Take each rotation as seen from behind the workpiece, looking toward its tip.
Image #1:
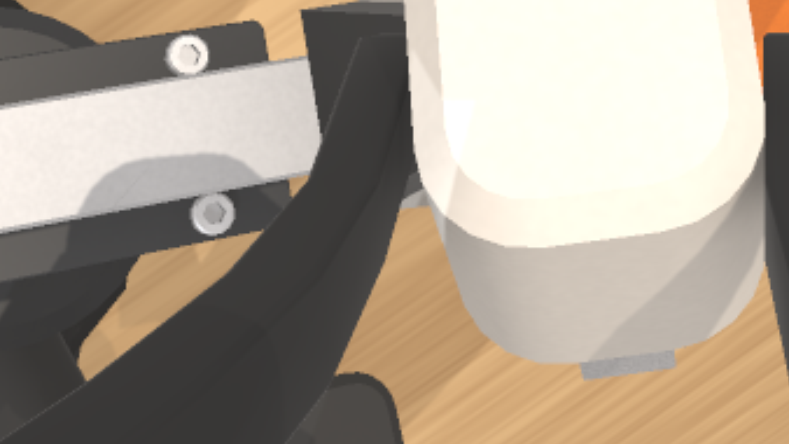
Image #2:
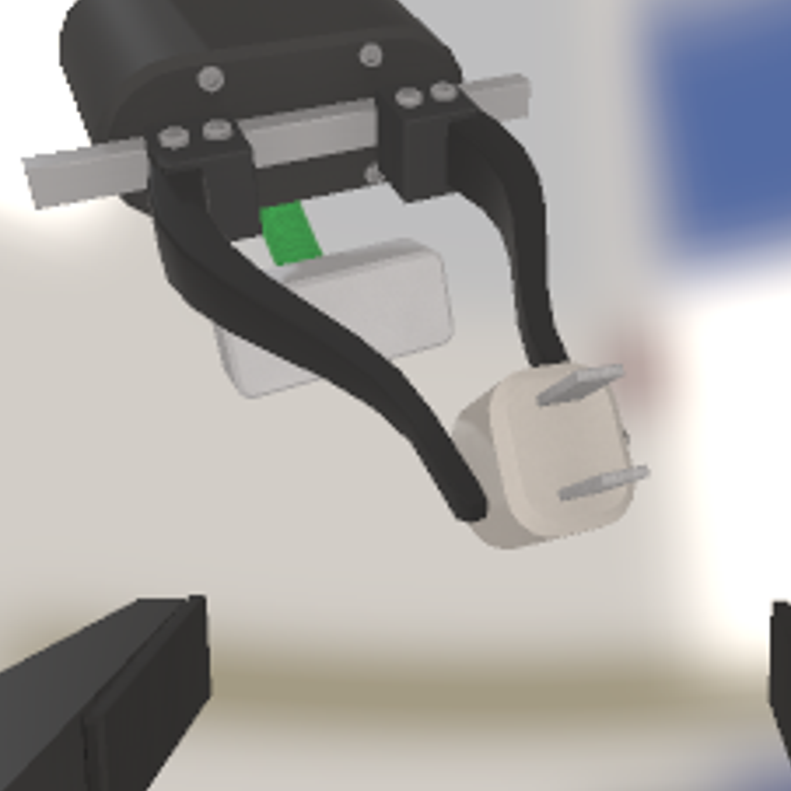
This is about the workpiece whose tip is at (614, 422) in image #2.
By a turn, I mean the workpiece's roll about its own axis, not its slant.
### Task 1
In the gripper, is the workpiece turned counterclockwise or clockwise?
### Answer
Counterclockwise

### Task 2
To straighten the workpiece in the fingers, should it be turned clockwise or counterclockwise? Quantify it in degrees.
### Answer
Clockwise, 8 degrees
